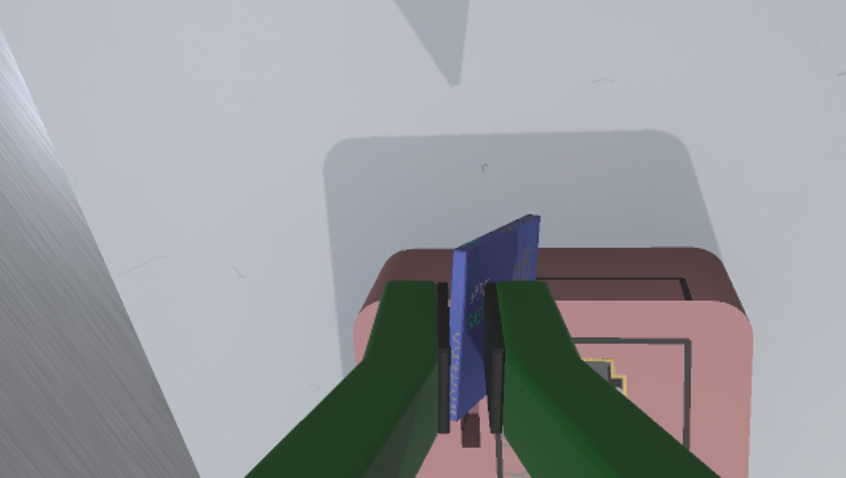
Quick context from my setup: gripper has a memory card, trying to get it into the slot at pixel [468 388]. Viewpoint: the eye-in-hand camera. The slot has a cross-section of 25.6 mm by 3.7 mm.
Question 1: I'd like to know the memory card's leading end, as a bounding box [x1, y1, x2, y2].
[518, 213, 541, 354]
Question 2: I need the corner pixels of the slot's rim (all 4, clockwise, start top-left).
(455, 327), (474, 327), (480, 448), (461, 447)
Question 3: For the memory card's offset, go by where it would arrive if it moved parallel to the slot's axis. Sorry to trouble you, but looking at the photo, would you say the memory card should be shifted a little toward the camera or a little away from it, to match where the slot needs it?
away
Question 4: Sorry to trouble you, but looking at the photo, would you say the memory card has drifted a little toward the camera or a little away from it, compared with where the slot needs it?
toward
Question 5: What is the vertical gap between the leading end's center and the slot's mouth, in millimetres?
12.6
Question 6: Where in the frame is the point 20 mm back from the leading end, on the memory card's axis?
(486, 314)
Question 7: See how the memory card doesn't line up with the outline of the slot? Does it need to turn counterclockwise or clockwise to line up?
counterclockwise
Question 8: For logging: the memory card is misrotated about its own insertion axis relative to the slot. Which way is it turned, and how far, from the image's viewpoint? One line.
clockwise 4 degrees
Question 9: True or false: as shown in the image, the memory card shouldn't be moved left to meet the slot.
False
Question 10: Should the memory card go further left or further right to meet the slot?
left
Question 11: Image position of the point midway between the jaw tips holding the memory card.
(465, 320)
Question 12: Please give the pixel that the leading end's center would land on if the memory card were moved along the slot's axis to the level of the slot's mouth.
(532, 257)
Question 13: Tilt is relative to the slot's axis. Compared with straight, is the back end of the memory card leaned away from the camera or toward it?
Toward the camera
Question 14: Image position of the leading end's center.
(529, 284)
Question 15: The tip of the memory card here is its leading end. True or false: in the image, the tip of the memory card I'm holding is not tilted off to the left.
True
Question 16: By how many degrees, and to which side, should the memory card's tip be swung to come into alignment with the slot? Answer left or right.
18 degrees, left
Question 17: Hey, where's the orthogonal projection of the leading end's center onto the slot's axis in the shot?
(461, 423)
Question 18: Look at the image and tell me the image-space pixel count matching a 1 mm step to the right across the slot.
5.3
